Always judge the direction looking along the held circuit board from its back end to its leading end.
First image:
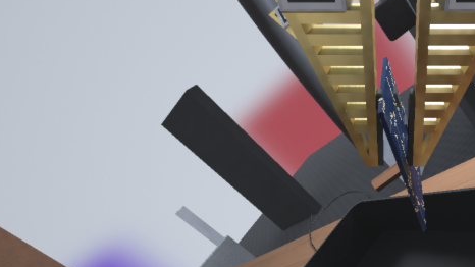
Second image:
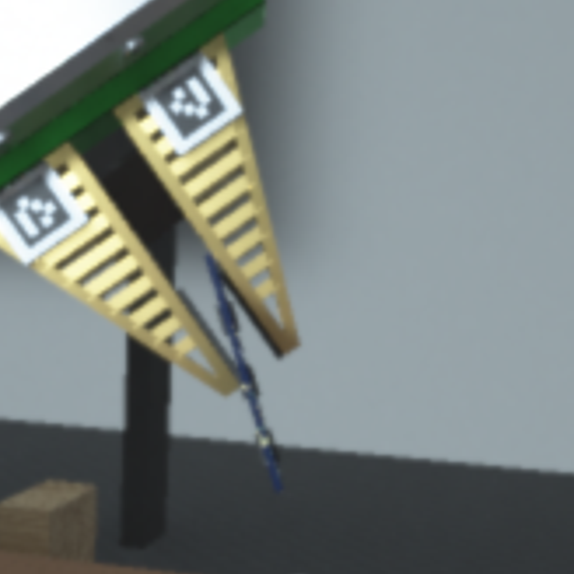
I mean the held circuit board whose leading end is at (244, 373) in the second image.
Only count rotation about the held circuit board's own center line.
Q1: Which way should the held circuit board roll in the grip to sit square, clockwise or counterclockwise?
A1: Clockwise

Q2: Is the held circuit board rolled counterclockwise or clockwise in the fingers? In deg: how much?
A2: 18 degrees counterclockwise
